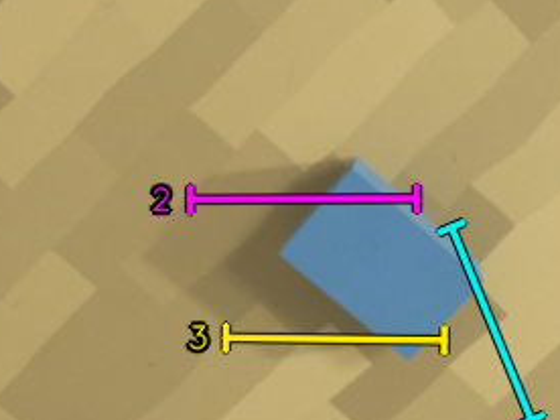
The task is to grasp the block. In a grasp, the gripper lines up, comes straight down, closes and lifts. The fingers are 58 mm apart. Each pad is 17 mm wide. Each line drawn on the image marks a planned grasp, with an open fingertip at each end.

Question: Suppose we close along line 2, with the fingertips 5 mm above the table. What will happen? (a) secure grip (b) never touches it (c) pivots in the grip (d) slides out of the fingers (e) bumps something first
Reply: e
